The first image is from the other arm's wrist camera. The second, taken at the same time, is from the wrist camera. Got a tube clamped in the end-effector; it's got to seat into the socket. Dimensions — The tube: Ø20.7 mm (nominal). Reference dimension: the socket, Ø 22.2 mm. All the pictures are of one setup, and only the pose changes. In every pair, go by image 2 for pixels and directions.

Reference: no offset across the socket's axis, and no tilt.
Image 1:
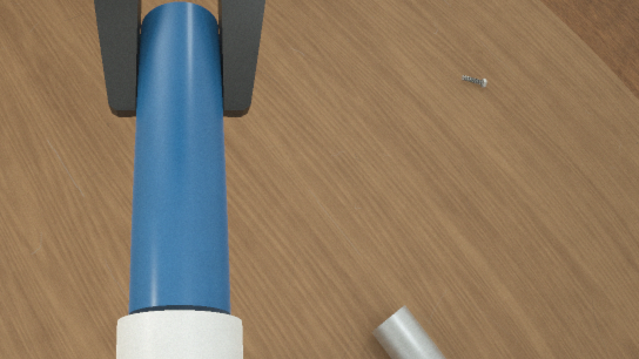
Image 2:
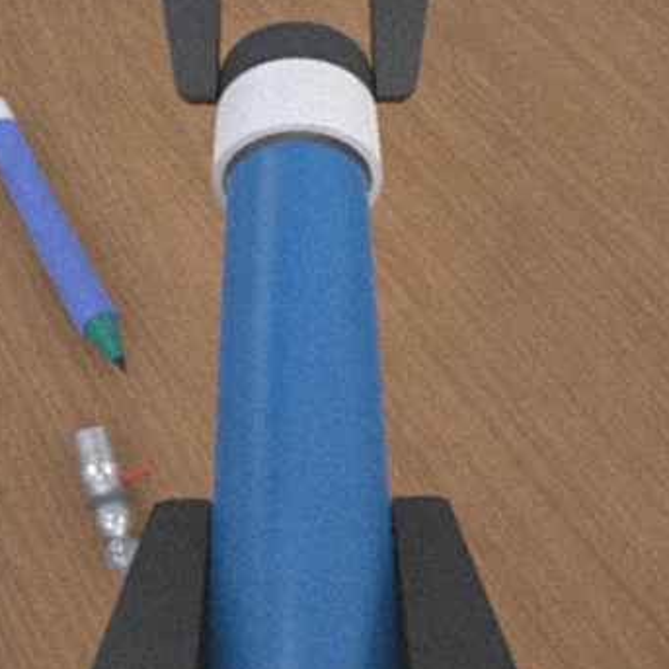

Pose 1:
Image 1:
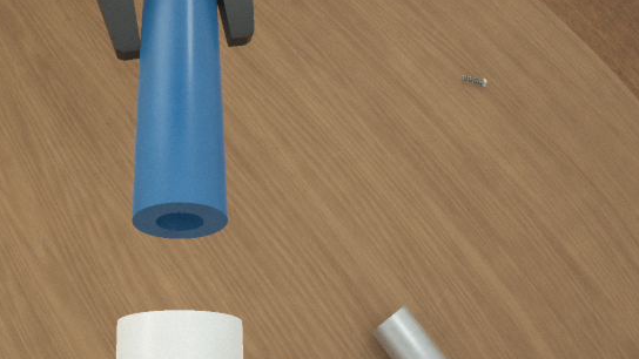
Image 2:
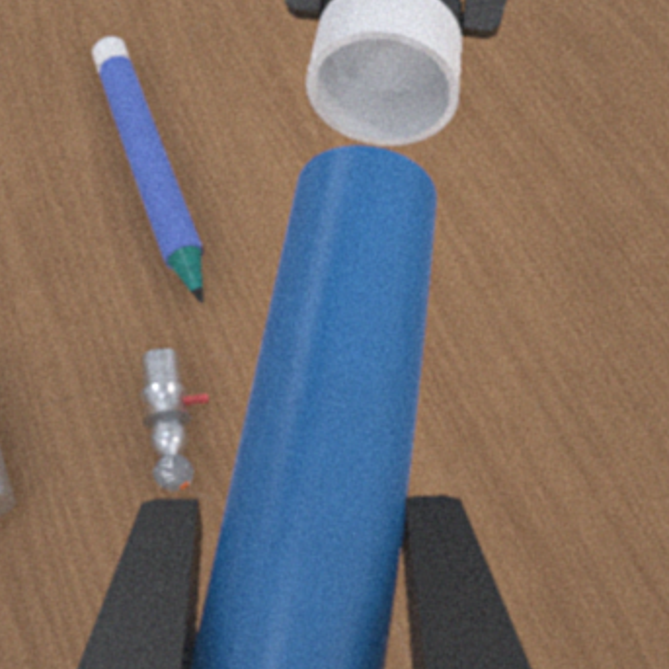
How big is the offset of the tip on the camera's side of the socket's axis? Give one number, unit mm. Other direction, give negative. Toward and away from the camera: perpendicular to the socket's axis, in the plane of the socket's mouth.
-0.2
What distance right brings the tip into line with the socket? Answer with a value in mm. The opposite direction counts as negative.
0.0
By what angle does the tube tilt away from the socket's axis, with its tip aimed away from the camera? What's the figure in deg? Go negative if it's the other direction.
0
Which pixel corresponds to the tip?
[366, 194]
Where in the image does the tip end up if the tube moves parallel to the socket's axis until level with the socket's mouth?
[381, 92]
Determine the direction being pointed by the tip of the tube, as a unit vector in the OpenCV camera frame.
[0.16, -0.75, 0.64]

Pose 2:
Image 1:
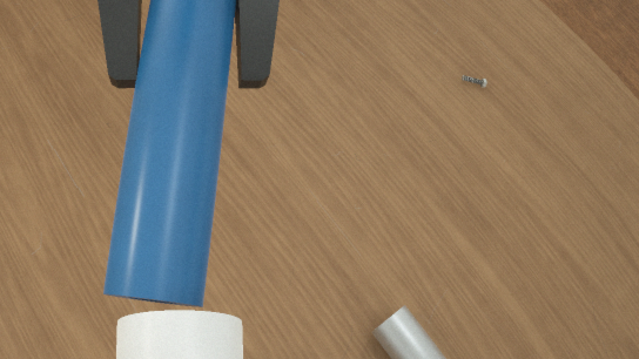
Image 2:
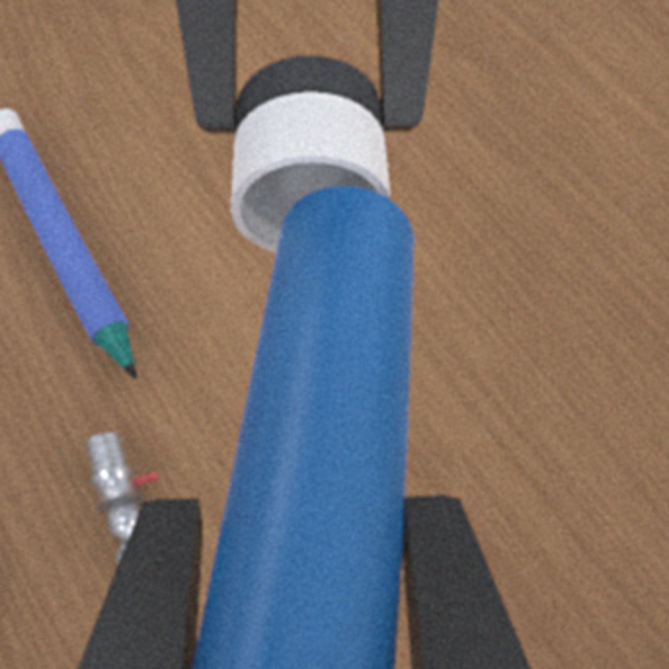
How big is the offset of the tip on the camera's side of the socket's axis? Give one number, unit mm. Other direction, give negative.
-1.3
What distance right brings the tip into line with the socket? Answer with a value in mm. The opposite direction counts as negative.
-5.4
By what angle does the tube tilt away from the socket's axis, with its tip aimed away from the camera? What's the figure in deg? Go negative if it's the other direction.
12
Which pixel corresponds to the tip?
[347, 239]
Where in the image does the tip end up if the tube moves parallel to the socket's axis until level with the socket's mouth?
[345, 214]
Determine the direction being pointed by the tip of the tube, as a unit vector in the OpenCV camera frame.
[0.12, -0.61, 0.78]

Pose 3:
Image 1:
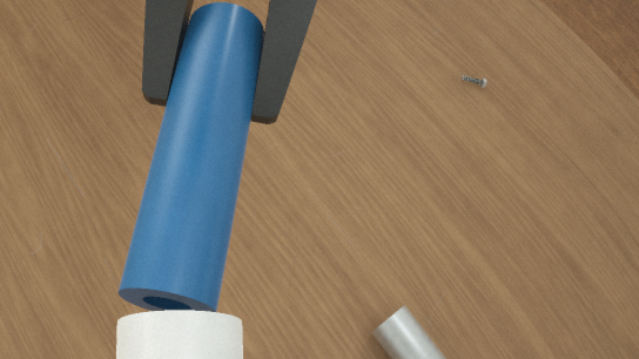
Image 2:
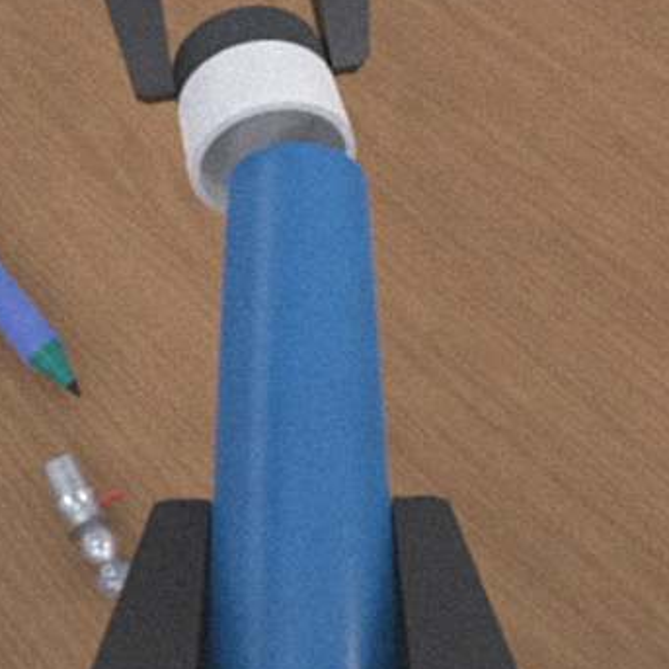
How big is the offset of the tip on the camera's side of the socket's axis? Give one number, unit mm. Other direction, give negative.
-2.0
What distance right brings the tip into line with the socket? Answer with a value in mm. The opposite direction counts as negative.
-2.3
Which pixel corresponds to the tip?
[297, 191]
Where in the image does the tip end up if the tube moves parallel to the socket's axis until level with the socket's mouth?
[291, 168]
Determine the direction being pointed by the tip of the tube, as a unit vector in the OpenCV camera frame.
[-0.01, -0.76, 0.65]
